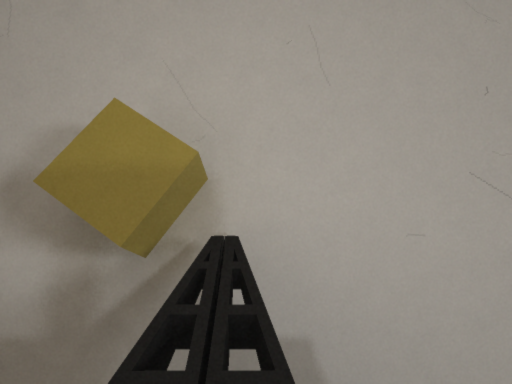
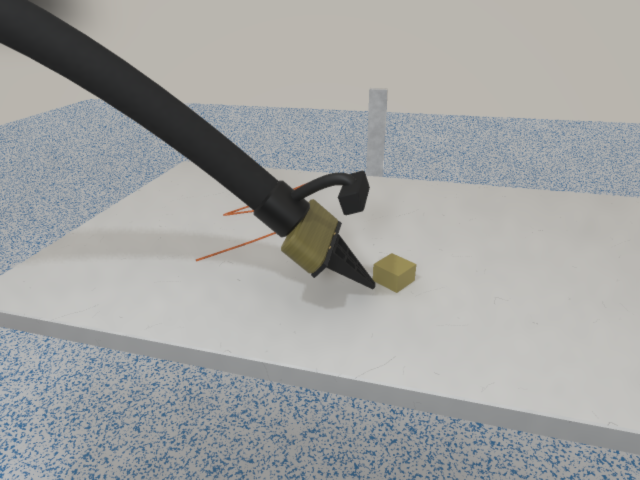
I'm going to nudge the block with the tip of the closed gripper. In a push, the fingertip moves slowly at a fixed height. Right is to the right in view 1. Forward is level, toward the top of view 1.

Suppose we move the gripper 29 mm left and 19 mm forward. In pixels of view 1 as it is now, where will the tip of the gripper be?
[148, 190]

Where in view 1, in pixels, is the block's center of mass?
[130, 180]

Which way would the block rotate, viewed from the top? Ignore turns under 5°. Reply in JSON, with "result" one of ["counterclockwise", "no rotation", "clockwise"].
{"result": "no rotation"}

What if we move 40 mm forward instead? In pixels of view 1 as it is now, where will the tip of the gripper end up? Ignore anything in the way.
[228, 141]

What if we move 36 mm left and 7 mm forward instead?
[126, 221]

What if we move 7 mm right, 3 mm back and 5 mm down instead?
[245, 250]
